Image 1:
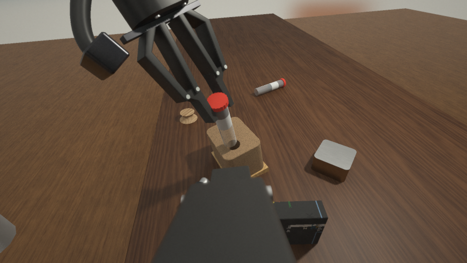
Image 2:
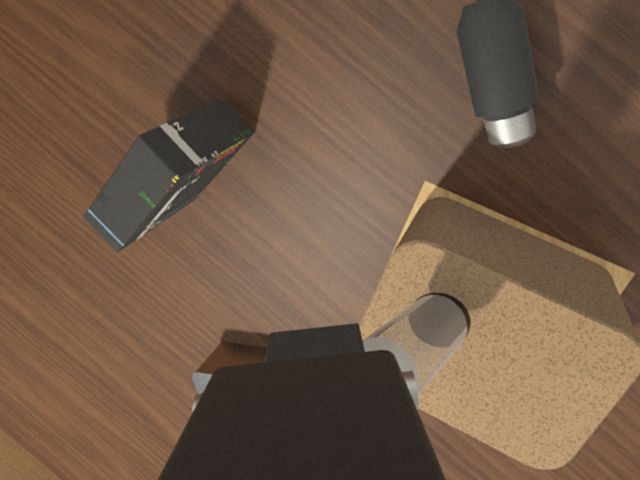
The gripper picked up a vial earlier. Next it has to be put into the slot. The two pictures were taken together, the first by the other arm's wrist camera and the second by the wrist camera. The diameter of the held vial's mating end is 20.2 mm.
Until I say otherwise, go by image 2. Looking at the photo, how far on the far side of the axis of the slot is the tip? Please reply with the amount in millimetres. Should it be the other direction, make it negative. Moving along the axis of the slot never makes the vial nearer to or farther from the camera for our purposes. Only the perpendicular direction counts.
-4
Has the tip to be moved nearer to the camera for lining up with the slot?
no
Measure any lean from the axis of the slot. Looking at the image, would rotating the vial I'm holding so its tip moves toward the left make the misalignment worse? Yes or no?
No
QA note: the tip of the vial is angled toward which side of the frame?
Right
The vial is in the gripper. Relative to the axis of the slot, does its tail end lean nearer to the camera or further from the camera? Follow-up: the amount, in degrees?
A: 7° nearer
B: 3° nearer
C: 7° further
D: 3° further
A
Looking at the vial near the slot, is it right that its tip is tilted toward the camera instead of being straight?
No
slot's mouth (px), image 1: (233, 144)
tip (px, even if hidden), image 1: (230, 141)
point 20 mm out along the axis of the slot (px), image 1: (230, 135)
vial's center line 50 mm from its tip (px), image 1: (224, 122)
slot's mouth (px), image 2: (439, 320)
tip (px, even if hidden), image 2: (437, 323)
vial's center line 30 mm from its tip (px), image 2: (405, 353)
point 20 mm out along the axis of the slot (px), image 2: (431, 349)
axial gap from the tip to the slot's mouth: 10 mm
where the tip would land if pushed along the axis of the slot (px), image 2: (441, 310)
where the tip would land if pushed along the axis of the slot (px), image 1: (231, 146)
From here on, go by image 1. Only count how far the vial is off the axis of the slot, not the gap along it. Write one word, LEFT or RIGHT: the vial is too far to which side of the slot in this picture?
LEFT
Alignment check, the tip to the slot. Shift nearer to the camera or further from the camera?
further
